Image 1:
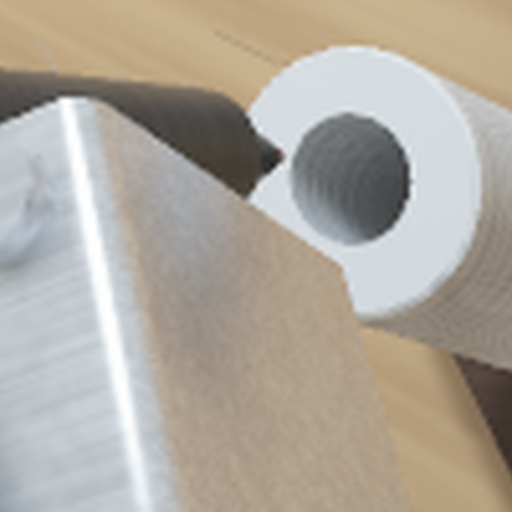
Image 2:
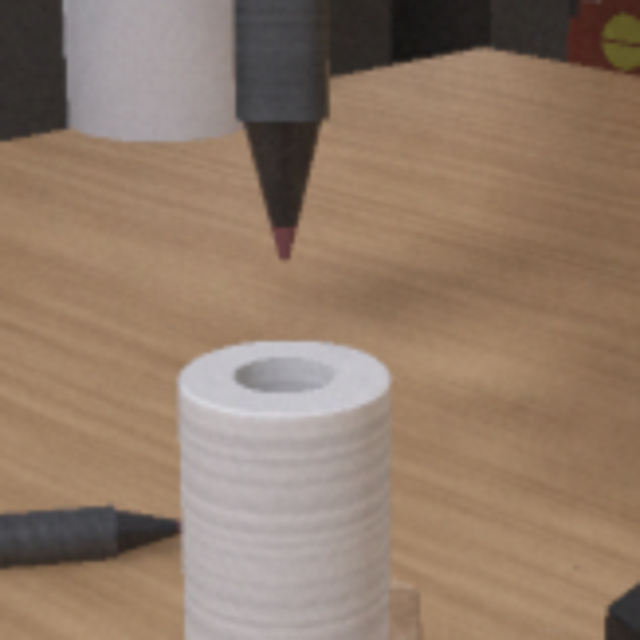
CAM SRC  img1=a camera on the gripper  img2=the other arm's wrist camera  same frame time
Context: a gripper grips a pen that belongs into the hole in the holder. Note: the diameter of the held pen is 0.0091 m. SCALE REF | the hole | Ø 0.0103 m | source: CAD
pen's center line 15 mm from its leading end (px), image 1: [193, 152]
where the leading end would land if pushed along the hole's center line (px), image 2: [285, 373]
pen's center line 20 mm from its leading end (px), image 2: [281, 54]
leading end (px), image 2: [284, 260]
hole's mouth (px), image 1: [349, 178]
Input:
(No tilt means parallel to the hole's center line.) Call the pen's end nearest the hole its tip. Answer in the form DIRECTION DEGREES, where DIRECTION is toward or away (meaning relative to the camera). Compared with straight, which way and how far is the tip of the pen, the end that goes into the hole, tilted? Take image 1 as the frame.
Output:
away 6.9
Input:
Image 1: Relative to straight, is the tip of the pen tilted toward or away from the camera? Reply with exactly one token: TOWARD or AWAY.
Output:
AWAY
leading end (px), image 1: [280, 156]
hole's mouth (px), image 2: [284, 374]
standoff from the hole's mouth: 12 mm
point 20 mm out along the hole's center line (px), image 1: [225, 128]
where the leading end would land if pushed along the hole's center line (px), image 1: [350, 184]
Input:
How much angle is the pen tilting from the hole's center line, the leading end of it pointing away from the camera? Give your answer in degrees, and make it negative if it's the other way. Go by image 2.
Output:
-10.2
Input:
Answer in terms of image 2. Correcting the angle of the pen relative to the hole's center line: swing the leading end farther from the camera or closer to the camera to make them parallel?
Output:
farther
